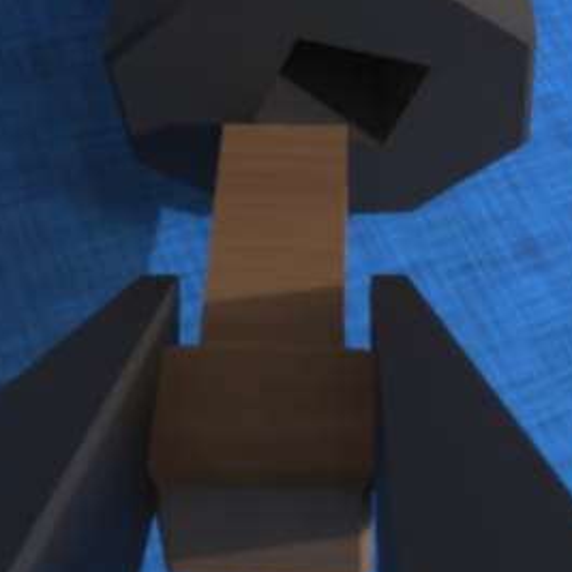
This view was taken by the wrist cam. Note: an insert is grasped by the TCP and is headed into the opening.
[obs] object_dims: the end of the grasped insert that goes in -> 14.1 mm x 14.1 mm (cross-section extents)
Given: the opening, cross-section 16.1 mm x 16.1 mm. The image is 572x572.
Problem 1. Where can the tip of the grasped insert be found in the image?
[287, 161]
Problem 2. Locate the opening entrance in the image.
[341, 94]
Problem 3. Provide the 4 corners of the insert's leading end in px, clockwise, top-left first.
[228, 123], [343, 125], [343, 197], [234, 195]
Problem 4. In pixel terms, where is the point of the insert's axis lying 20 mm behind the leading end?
[277, 313]
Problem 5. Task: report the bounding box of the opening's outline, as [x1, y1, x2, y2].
[254, 37, 432, 145]
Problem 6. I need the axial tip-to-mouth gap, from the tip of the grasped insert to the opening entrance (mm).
3.2
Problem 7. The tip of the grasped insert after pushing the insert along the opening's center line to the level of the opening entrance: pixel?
[287, 138]
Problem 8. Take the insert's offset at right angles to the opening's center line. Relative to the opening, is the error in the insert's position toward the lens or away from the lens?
Away from the lens
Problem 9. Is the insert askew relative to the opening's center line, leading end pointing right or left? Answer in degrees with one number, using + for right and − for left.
2
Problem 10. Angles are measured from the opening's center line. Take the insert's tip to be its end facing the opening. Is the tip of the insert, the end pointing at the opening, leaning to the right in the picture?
Yes
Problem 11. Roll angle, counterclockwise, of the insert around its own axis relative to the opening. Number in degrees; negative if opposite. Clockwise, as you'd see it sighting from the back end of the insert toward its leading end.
19
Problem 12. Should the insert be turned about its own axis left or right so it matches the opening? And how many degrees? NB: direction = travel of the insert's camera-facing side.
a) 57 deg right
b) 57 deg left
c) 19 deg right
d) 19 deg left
c
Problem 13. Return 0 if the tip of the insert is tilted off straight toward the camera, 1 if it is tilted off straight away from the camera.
1
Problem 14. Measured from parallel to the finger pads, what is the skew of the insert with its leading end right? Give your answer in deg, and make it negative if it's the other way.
1
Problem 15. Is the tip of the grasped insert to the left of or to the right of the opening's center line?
left
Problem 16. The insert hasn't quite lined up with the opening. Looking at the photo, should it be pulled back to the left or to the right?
It should be pulled back to the right.
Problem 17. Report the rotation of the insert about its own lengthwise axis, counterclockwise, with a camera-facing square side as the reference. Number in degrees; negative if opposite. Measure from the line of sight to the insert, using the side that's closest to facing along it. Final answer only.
4
